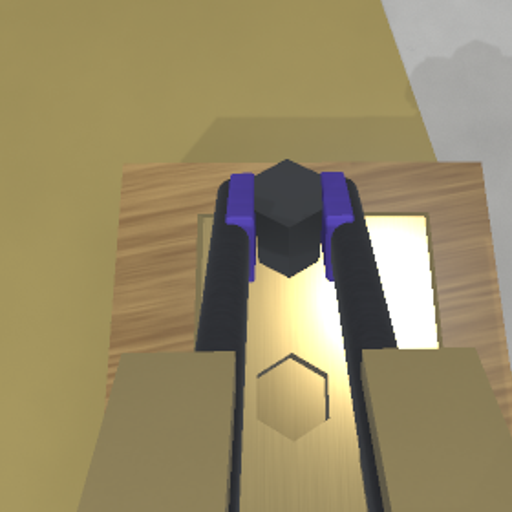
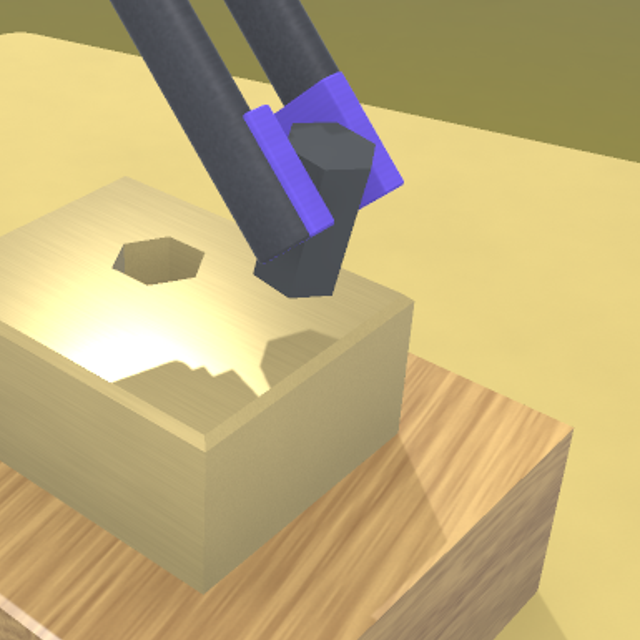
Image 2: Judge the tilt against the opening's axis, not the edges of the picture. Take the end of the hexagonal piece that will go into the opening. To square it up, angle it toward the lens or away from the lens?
Toward the lens

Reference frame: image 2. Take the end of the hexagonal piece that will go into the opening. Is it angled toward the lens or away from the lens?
Away from the lens

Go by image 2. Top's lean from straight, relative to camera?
5° toward the camera.

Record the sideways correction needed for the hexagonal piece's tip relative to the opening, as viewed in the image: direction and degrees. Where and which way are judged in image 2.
Right, 10°

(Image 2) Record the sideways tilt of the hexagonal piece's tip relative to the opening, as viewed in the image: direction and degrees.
Left, 10°

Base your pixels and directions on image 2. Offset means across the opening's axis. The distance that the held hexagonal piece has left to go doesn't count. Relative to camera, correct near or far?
Far

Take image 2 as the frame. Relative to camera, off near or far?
Near

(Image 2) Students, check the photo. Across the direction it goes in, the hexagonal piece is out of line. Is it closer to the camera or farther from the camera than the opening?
Closer

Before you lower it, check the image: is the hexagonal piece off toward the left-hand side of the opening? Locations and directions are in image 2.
No

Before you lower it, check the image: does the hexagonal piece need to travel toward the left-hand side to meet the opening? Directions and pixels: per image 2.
Yes
